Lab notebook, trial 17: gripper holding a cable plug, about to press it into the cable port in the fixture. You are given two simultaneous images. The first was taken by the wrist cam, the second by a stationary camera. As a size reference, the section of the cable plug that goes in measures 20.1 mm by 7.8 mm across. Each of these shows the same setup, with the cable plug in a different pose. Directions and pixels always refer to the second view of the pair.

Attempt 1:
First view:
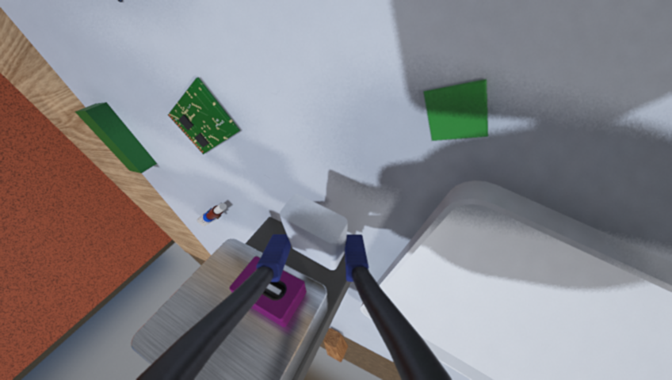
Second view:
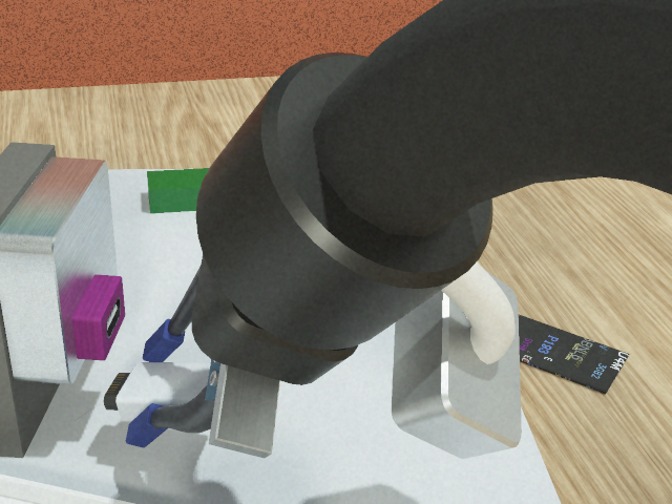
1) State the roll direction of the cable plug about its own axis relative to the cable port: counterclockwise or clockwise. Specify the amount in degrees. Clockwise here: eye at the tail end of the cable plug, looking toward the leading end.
1.1° clockwise
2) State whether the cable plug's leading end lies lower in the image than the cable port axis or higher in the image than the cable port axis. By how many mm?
30.5 mm lower
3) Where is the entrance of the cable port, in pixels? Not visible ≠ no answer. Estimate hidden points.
(113, 317)
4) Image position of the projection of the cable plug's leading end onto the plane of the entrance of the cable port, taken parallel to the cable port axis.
(109, 390)
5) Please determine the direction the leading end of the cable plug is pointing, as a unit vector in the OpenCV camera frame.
[-0.98, 0.02, 0.21]

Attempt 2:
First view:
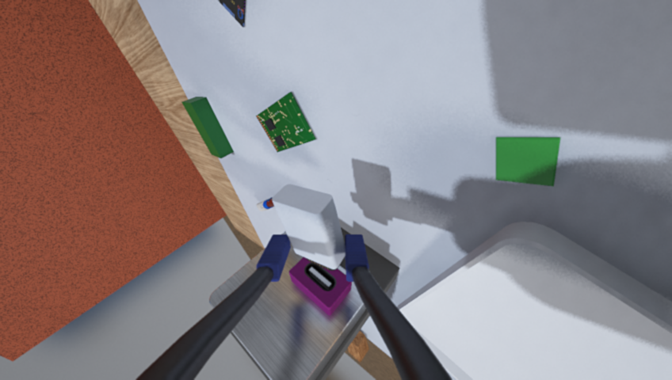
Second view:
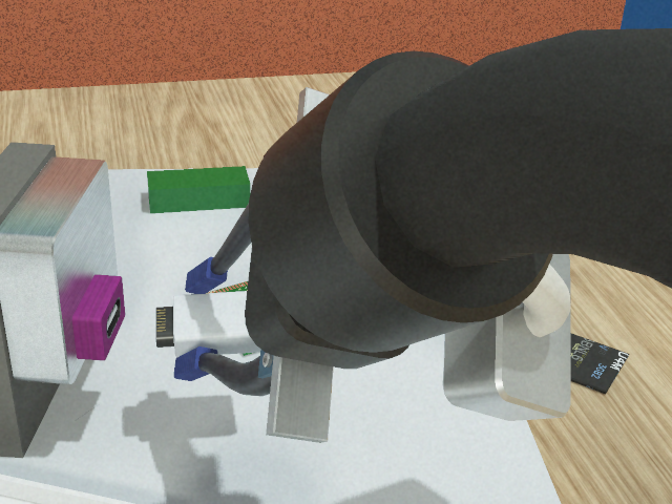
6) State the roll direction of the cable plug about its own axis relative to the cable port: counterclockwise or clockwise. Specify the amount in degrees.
10.2° counterclockwise
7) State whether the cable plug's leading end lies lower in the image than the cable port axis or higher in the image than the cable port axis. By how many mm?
2.7 mm lower
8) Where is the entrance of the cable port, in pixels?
(113, 317)
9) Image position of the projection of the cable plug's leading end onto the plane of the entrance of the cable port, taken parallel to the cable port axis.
(113, 324)
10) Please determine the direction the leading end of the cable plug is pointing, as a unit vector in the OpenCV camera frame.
[-0.99, 0.05, -0.14]

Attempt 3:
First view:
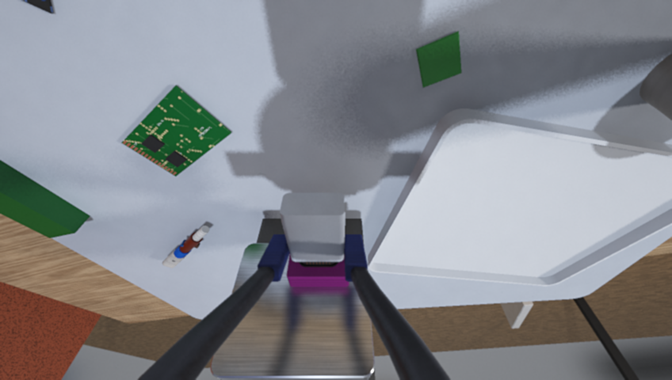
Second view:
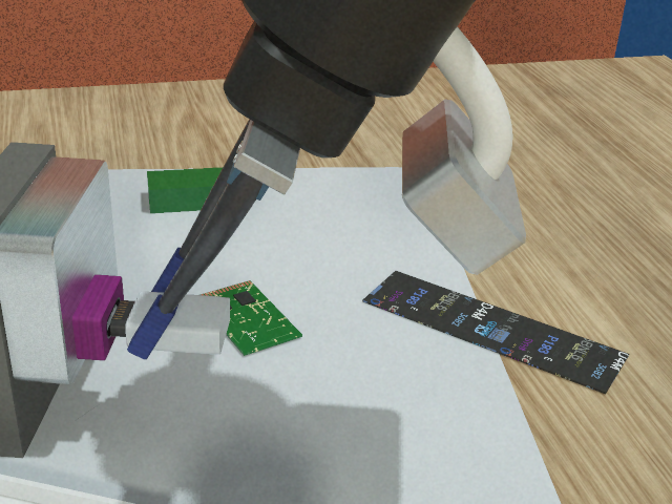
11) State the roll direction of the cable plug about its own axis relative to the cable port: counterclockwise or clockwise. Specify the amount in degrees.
0.0°
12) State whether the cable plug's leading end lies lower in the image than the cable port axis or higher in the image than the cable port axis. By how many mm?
0.0 mm
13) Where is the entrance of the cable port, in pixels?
(113, 317)
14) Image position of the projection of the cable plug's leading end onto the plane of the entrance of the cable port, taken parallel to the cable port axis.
(113, 317)
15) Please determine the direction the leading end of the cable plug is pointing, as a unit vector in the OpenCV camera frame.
[-1.00, -0.07, 0.03]
